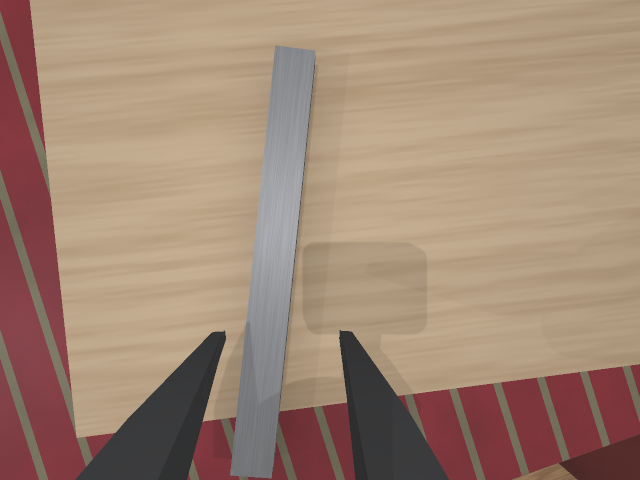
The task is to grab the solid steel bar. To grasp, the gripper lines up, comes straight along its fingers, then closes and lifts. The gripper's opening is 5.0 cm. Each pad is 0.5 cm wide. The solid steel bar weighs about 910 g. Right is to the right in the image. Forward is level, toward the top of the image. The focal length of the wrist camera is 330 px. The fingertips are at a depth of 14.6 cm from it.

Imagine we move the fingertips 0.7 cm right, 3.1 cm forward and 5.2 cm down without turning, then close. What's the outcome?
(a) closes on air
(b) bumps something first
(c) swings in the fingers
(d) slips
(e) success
b
